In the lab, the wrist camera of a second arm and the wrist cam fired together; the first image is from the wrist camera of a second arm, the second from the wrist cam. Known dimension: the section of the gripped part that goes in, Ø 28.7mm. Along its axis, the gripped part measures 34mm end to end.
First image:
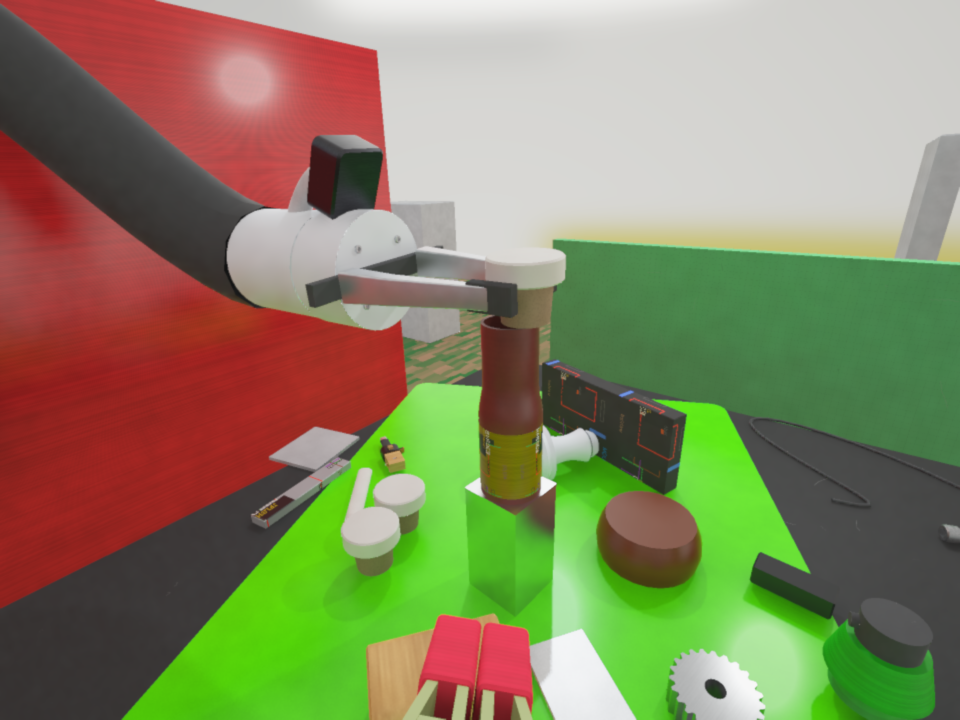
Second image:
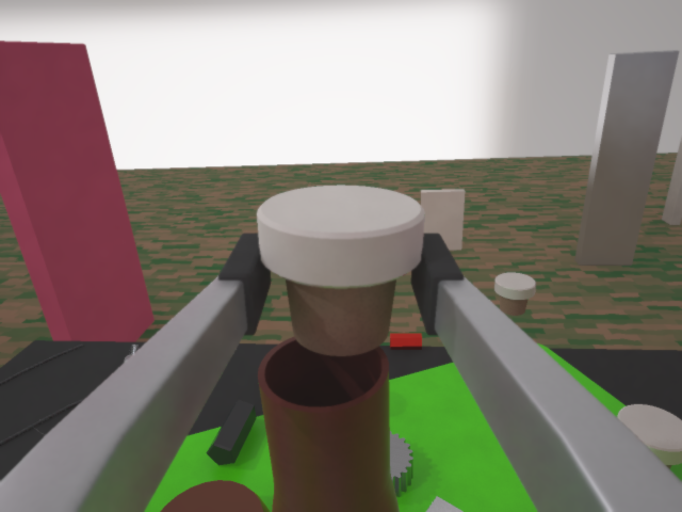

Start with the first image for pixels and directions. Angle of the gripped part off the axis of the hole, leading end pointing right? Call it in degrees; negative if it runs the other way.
+1
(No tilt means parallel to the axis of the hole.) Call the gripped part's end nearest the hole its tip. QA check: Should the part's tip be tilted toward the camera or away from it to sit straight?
The tip should be tilted 3° toward the camera.
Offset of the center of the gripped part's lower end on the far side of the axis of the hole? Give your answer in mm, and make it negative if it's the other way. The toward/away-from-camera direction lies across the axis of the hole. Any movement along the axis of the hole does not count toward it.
-9.7
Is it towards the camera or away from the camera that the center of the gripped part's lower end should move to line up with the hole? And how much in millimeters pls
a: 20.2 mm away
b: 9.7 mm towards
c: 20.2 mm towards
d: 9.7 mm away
d
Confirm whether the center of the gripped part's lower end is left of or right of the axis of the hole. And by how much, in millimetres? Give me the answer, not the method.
Right, 8.4 mm
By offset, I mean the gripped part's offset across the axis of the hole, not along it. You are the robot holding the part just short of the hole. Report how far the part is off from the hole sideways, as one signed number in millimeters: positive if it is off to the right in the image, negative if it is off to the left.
+8.4 mm
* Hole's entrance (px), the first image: [510, 321]
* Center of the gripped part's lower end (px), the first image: [525, 320]
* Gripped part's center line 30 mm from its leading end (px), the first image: [524, 263]
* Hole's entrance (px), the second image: [323, 366]
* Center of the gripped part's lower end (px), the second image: [340, 327]
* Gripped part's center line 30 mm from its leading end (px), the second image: [340, 222]
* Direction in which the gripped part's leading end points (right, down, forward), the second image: [0.00, 0.92, 0.39]
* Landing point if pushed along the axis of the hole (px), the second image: [341, 338]
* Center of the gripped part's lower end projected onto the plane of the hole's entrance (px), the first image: [525, 326]
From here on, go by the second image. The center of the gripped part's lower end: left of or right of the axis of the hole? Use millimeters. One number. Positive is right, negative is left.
+5.2
